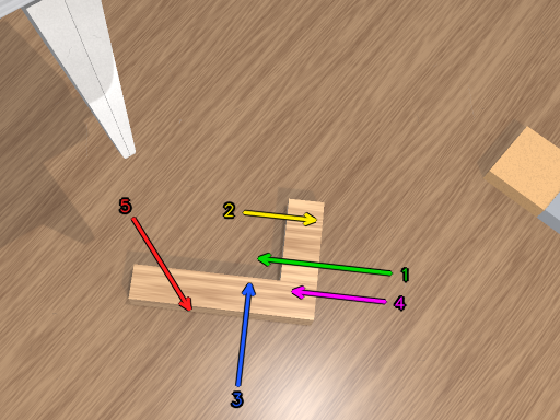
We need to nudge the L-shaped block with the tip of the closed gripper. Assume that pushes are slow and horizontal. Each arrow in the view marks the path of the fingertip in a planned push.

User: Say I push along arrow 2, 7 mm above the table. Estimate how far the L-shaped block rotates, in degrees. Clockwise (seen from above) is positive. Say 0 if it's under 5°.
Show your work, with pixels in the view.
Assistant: The push goes from (244, 212) to (314, 220).
In the view, it goes mostly right.
The center of mass is at (248, 278).
The push's line passes above the center of mass.
Pushing right, above the center of mass, turns it clockwise.
Answer: 17
